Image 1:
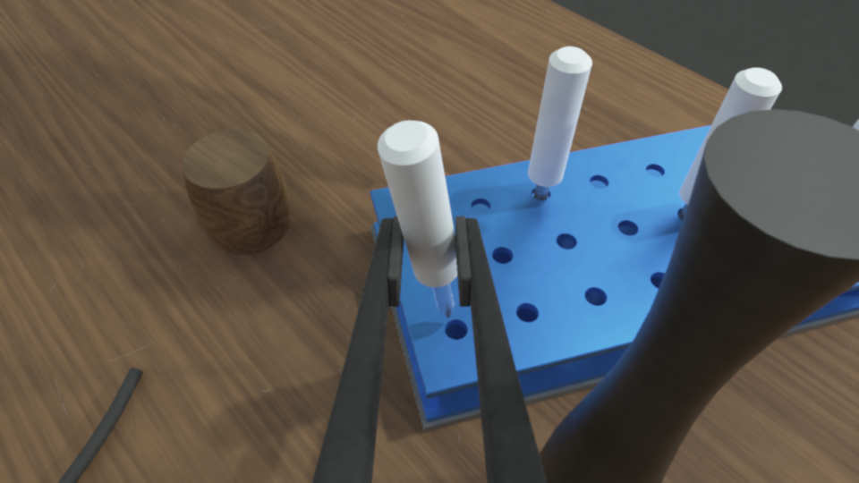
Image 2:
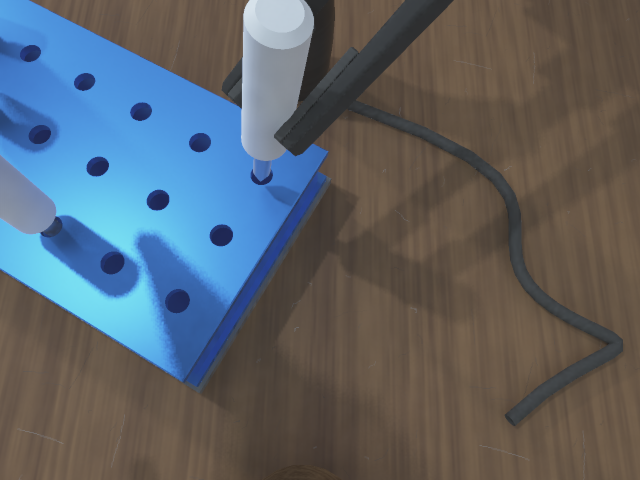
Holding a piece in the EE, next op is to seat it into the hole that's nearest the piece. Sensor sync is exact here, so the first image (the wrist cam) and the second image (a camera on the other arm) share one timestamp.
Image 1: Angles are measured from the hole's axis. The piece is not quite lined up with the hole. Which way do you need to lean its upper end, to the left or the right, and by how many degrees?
To the right, 8°
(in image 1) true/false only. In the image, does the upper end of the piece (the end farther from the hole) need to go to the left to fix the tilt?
false
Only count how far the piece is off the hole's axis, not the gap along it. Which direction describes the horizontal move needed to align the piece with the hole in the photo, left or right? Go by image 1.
Right
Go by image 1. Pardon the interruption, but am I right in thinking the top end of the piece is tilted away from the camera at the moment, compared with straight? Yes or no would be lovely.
No
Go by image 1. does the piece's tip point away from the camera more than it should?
yes
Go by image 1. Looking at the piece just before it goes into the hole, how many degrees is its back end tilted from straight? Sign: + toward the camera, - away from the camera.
+4°
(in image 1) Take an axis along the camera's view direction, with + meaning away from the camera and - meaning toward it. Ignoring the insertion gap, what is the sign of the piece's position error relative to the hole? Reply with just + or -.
+
